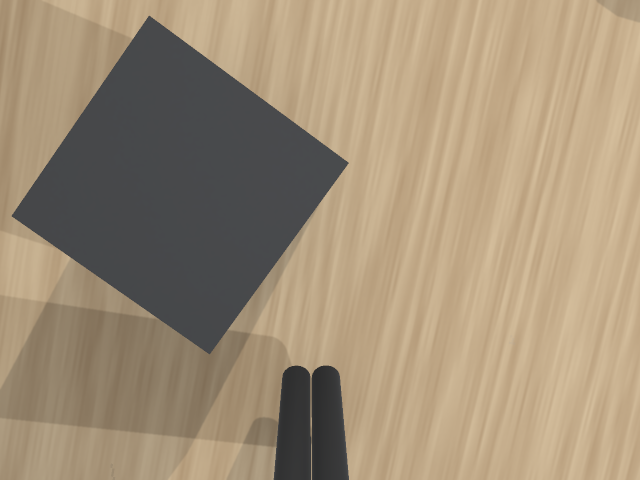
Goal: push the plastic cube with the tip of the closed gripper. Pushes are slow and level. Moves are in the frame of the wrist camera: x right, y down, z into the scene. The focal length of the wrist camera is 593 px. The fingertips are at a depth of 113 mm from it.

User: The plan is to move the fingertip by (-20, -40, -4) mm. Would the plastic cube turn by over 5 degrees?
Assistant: Yes.

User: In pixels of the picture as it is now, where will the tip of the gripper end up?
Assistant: (204, 200)

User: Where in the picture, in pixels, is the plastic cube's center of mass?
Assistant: (202, 188)

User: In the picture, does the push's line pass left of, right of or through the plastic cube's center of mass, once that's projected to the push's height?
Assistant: Left of it
